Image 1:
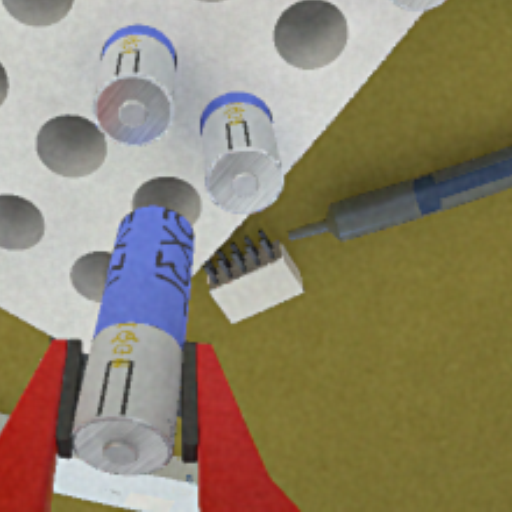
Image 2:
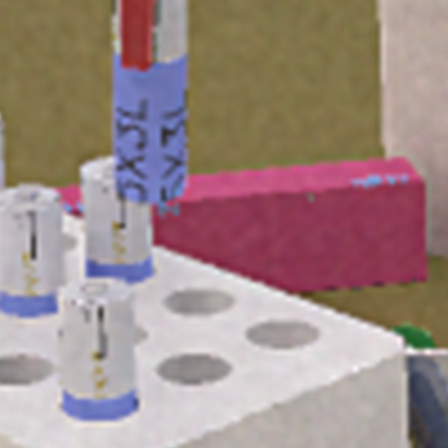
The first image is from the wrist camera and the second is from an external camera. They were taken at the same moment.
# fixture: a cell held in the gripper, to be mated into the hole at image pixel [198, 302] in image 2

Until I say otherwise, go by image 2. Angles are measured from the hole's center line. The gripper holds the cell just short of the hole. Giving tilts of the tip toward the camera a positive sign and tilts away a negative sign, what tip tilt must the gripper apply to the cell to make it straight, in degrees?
+5°

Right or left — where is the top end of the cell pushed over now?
It is pushed over to the right.

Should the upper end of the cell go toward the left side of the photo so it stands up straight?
Yes

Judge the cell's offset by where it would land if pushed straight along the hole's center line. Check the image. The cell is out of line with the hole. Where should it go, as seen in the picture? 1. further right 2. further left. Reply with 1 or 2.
1
